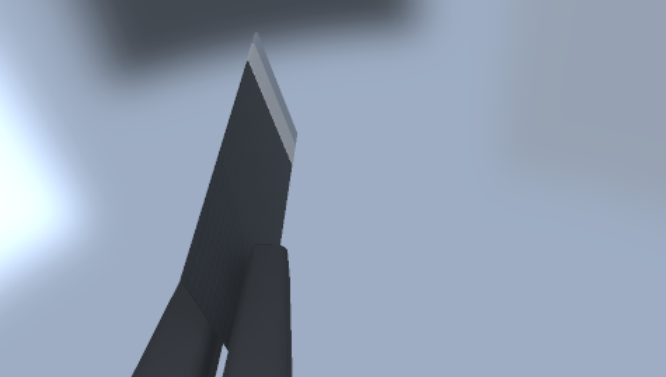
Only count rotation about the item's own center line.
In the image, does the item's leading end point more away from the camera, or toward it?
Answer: Away
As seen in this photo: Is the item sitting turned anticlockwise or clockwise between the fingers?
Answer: Anticlockwise
